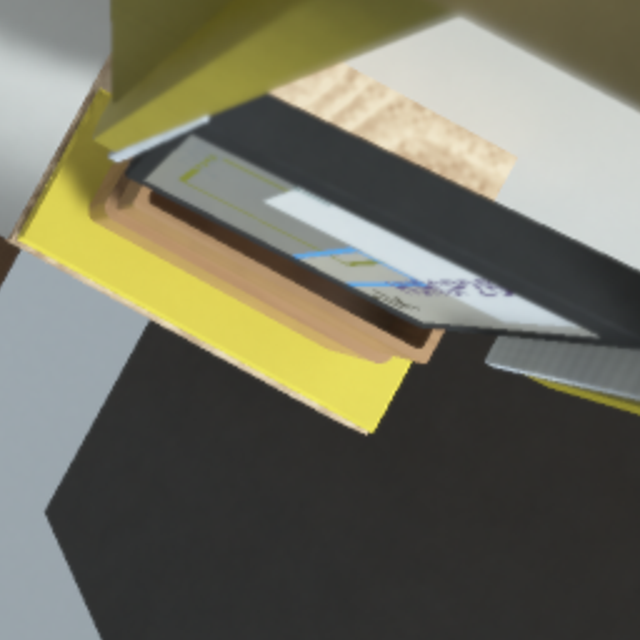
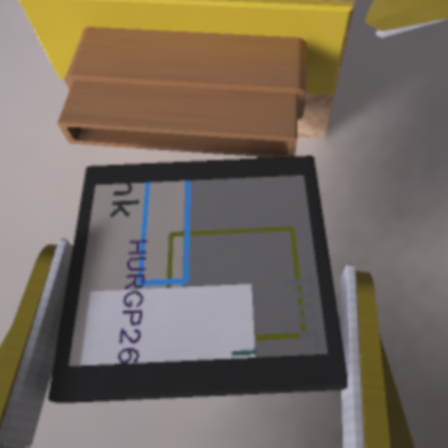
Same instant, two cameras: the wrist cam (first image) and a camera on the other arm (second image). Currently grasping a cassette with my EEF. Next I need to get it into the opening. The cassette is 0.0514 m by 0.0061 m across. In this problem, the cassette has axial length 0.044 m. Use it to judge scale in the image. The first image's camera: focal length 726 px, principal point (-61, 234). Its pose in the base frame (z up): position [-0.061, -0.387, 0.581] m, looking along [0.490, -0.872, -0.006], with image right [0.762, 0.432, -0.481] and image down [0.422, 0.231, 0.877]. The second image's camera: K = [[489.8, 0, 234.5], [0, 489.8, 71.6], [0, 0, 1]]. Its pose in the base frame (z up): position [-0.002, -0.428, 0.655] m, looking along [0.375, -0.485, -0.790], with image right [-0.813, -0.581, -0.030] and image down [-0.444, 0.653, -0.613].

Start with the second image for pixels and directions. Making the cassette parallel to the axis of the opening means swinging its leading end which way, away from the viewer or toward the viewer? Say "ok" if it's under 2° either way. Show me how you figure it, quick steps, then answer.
If it were straight, the cassette would be seen about 64° from end-on
It's seen about 63° from end-on
Its tail end leans 64 - 63 = 1° toward the viewer, so its leading end points away from the viewer
Answer: ok
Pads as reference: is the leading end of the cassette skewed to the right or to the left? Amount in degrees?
8° left
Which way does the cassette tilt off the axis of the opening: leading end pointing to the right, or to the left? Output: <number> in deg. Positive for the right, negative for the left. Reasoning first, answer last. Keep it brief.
Leading end at (201, 166)
30 mm back along its center line: (200, 308)
If it were straight, that would be at (179, 308)
The difference has a component of 20.3 px to the right
At about 5.23 px/mm, that's 20.3 / 5.23 = 3.9 mm
Its tail end leans asin(3.9 / 30) = 7° that way, so its leading end points to the left
Answer: -7
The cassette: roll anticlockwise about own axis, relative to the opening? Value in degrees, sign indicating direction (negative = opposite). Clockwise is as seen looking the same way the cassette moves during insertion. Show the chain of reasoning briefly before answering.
Across its leading end, its midline runs from (88, 171) to (313, 160)
Matched to the opening, that would run from (88, 171) to (313, 160)
So it's rolled about 0°
Answer: 0
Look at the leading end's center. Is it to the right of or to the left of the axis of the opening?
Right
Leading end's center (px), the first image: (277, 233)
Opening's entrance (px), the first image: (292, 258)
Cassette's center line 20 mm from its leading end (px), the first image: (328, 222)
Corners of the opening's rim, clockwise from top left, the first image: (164, 166), (440, 316), (421, 351), (145, 201)
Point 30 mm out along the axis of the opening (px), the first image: (407, 263)
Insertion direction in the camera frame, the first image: [0.01, 0.01, 1.00]
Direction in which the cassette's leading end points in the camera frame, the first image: [0.12, 0.07, 0.99]
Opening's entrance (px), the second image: (177, 141)
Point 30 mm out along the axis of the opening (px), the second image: (151, 274)
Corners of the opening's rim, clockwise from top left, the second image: (65, 126), (289, 141), (287, 155), (73, 140)
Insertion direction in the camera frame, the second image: [0.09, -0.79, 0.61]
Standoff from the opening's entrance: 5.3 mm
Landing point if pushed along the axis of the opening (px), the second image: (204, 145)
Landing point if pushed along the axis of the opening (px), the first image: (263, 234)
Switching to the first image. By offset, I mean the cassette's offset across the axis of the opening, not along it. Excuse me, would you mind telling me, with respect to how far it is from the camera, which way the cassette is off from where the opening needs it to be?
Too near the camera
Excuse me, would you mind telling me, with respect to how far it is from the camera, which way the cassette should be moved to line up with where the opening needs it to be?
Farther from the camera
